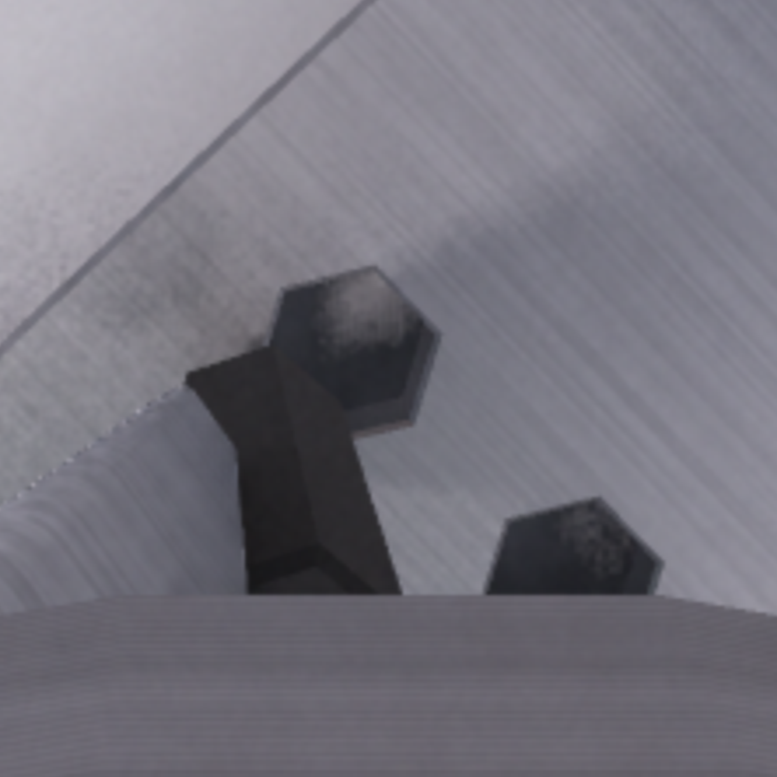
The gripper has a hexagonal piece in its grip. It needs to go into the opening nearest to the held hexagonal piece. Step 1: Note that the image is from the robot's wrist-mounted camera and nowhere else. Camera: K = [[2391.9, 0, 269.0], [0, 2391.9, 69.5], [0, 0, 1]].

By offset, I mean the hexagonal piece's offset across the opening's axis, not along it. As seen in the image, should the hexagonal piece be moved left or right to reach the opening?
Right
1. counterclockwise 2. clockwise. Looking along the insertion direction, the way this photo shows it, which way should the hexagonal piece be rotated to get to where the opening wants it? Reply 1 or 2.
2
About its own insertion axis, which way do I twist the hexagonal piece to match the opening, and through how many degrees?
Clockwise, through 5 degrees.
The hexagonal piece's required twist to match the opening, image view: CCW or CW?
CW
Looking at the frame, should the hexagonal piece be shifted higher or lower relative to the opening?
Higher
